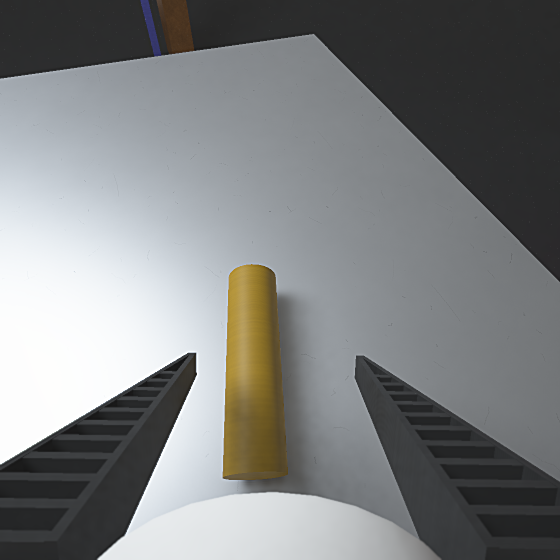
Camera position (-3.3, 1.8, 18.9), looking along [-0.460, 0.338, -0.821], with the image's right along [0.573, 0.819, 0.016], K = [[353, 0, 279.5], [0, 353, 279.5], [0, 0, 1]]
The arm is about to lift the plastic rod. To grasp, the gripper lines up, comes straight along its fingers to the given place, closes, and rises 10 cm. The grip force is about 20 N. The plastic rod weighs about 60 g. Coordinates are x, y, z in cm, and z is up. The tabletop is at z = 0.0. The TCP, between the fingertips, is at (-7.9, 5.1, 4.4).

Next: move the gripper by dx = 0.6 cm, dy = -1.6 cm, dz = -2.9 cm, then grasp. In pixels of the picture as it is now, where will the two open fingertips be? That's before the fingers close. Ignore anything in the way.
(182, 415) and (326, 417)

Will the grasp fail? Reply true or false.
false

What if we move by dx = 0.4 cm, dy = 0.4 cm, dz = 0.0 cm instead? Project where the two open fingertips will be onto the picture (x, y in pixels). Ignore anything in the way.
(209, 367) and (368, 369)

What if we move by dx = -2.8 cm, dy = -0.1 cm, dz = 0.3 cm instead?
(165, 314) and (314, 317)

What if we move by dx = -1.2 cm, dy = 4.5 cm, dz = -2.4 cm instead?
(268, 318) and (393, 320)

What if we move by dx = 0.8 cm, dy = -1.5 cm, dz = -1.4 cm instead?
(180, 408) and (335, 410)
